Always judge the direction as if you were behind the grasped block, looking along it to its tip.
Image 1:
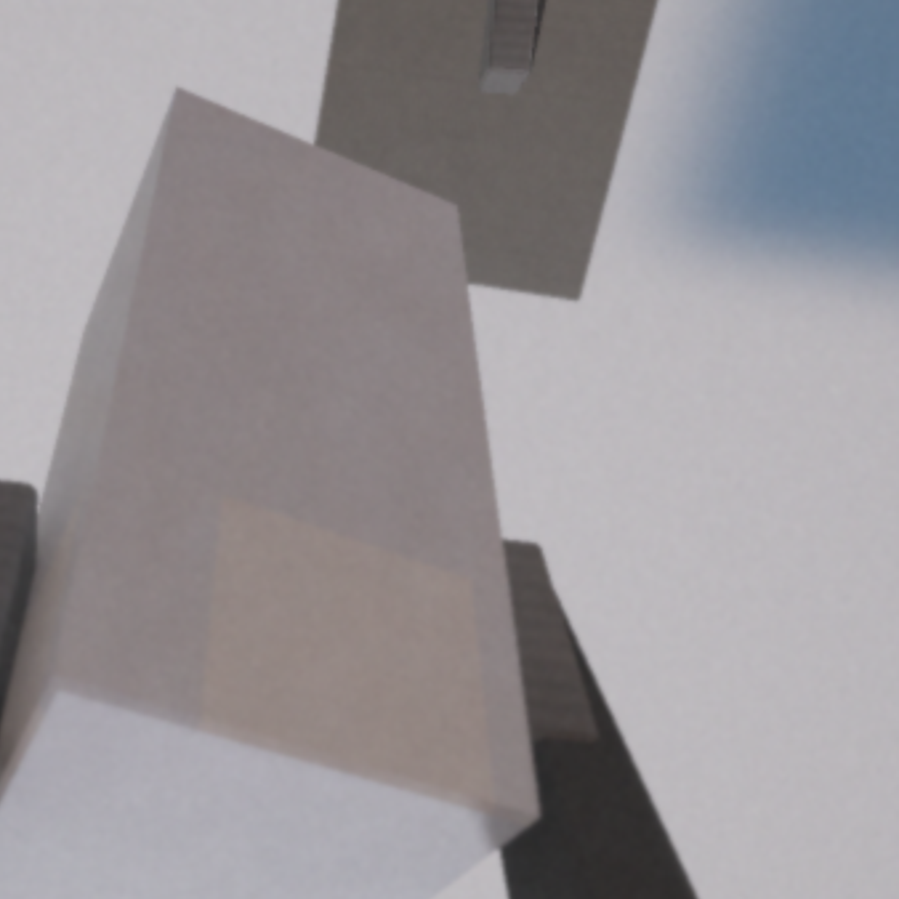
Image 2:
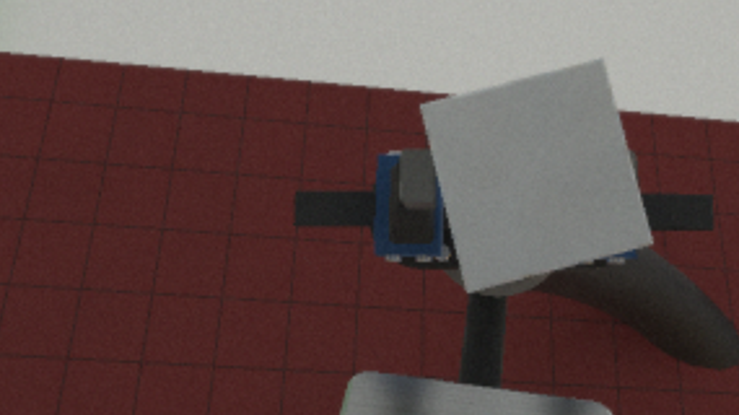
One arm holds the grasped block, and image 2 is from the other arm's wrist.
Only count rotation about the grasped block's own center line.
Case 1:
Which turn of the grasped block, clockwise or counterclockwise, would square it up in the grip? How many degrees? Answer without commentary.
Counterclockwise, 14.8 degrees
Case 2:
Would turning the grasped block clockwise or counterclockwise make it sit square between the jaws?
Counterclockwise
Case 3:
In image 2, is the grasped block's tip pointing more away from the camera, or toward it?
Toward
